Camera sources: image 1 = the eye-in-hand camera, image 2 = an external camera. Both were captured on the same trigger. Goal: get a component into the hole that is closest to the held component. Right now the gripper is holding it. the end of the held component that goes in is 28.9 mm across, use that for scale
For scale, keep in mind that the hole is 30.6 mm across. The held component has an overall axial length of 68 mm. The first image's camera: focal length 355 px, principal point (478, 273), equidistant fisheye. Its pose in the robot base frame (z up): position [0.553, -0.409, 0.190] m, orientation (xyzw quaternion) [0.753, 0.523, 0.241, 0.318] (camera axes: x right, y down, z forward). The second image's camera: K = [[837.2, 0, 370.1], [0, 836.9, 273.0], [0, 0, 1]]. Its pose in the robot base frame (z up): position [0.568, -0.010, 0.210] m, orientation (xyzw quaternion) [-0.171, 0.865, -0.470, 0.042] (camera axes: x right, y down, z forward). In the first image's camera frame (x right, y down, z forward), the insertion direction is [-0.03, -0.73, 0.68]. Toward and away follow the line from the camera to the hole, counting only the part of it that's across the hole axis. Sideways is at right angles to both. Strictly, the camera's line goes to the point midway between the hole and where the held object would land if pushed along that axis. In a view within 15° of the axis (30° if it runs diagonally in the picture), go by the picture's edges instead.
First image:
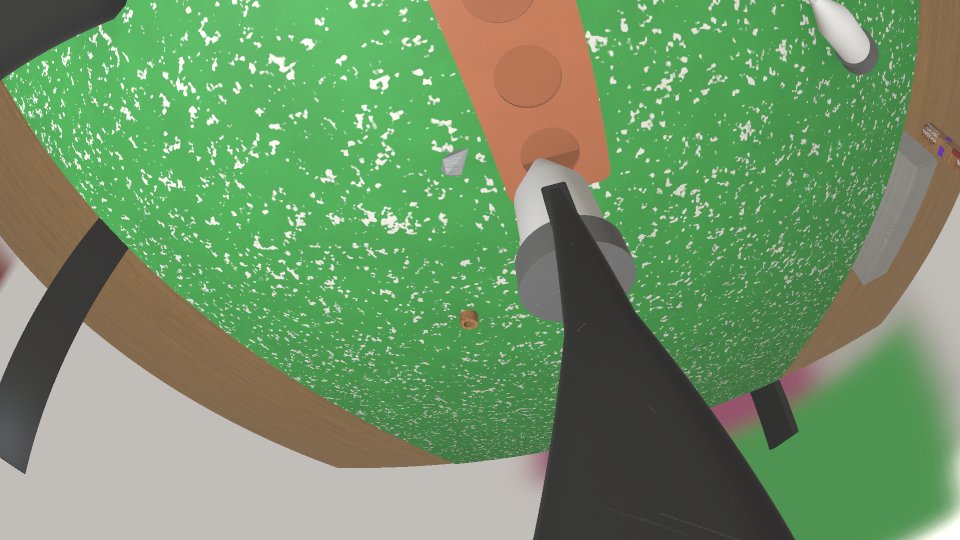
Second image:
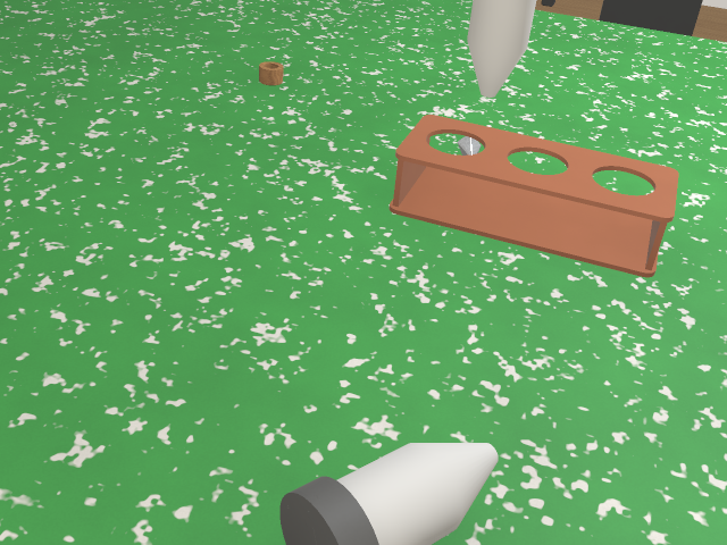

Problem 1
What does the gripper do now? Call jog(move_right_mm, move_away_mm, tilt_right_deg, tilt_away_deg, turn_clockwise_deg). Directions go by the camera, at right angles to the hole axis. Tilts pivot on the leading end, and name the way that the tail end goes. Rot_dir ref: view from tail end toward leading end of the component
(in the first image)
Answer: jog(6.1, 11.5, 0, 0, 0)
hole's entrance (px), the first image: (550, 154)
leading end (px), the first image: (540, 165)
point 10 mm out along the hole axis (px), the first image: (554, 164)
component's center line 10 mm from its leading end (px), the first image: (544, 177)
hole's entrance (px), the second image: (455, 141)
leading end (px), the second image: (488, 94)
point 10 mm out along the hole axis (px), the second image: (458, 123)
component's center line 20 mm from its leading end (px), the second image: (494, 55)
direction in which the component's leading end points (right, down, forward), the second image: [-0.09, 0.83, 0.56]
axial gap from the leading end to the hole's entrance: 25.4 mm
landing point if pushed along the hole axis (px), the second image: (479, 141)
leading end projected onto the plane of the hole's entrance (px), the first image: (531, 140)
